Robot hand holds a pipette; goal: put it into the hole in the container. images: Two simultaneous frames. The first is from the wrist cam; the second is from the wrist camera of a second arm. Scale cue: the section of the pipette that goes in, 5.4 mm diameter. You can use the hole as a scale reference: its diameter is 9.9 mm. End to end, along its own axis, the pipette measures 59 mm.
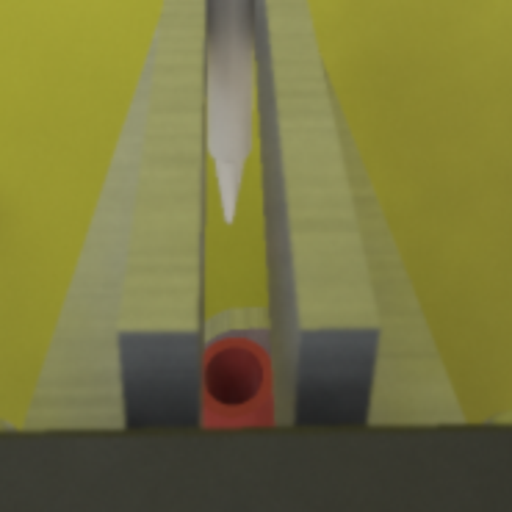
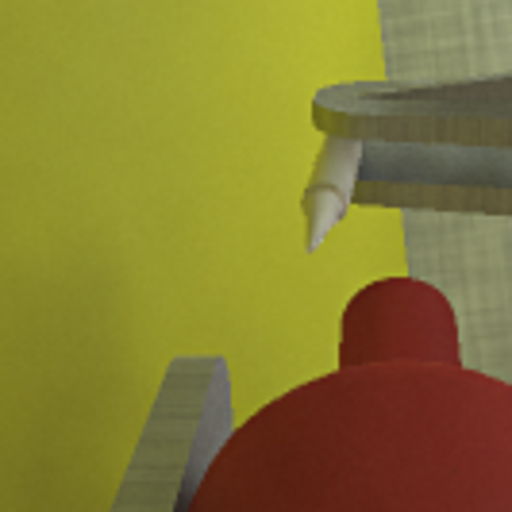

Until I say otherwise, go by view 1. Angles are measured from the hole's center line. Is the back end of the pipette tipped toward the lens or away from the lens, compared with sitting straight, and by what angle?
Toward the lens, 4°
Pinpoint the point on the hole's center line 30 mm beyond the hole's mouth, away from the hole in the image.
(219, 243)
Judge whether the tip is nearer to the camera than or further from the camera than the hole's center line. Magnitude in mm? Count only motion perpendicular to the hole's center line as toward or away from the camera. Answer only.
11.4 mm further
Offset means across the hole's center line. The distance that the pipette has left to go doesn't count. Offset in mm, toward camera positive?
-11.4 mm
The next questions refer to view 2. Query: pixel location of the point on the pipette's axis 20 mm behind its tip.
(326, 198)
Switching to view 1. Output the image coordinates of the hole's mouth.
(233, 375)
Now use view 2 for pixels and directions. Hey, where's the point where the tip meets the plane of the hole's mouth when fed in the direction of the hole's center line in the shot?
(300, 335)
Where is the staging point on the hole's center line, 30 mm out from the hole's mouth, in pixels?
(395, 217)
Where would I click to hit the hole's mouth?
(398, 327)
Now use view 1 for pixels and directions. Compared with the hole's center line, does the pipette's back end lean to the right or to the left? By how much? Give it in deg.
4° right
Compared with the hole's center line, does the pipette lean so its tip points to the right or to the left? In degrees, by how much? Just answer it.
4° left
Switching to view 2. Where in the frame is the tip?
(310, 249)
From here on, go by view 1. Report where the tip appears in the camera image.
(229, 220)
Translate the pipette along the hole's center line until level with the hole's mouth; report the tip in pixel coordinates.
(238, 311)
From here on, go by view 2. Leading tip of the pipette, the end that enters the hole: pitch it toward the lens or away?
Away
